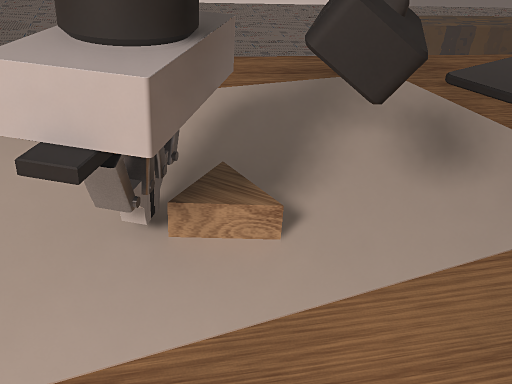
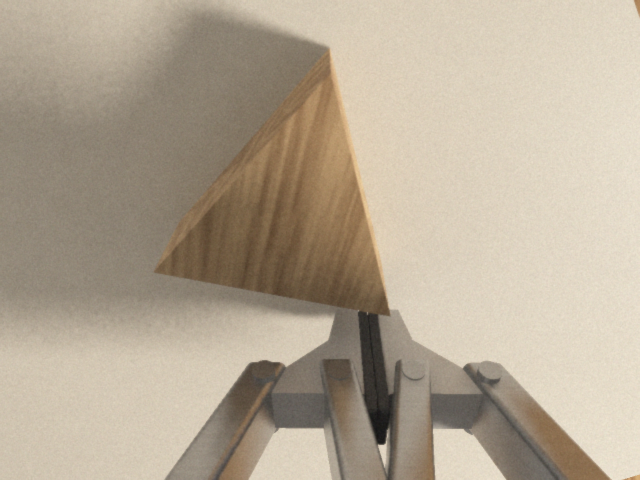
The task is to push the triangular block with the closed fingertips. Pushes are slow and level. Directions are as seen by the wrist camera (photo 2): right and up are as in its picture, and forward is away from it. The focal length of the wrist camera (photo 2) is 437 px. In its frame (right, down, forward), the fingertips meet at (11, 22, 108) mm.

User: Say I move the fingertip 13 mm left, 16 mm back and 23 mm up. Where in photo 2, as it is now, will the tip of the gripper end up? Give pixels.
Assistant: (311, 233)

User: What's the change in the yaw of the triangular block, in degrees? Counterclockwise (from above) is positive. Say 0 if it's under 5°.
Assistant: 14

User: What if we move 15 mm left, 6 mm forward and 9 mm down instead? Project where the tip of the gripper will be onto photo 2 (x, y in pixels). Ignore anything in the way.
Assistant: (304, 356)

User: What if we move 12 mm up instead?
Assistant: (366, 280)
